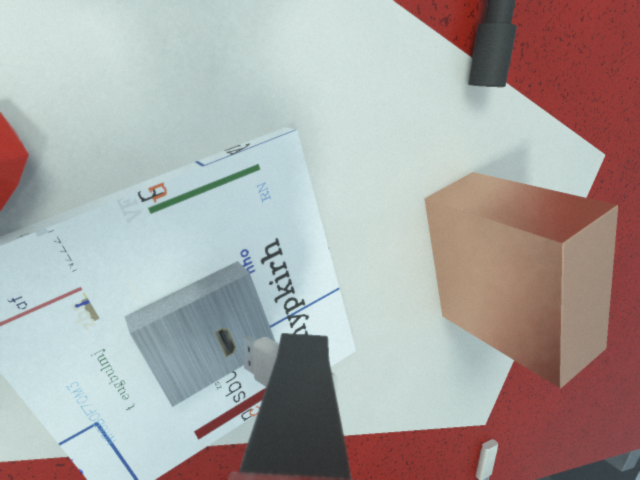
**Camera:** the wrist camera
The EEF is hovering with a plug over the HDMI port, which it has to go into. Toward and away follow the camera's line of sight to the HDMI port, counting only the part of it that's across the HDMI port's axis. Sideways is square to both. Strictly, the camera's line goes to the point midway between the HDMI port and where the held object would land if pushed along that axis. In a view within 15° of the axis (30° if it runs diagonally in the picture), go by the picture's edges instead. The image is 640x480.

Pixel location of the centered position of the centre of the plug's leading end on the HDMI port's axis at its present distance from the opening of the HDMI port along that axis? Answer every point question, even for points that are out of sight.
[246, 372]
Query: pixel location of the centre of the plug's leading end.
[247, 350]
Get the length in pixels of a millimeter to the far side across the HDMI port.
1.7
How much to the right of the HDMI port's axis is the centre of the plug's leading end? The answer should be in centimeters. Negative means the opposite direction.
0.5
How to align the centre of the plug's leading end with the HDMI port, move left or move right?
left
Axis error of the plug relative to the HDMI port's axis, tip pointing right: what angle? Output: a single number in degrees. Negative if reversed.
-15
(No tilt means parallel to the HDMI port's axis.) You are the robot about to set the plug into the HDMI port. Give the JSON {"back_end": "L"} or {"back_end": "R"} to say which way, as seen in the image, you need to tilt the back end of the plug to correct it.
{"back_end": "L"}
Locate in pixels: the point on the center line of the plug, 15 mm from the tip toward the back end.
[269, 363]
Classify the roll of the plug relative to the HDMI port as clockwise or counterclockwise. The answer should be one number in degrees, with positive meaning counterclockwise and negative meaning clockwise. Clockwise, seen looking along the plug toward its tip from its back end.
-20
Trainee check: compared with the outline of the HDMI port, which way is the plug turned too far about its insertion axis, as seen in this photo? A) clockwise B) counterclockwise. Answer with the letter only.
A
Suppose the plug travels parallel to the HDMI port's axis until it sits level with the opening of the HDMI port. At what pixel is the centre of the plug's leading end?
[226, 322]
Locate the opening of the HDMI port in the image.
[226, 341]
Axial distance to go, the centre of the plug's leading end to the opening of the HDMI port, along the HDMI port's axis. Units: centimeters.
2.6 cm
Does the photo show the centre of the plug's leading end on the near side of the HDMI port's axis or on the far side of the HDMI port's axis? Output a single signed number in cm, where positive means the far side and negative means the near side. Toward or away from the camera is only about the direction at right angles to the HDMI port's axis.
-0.9
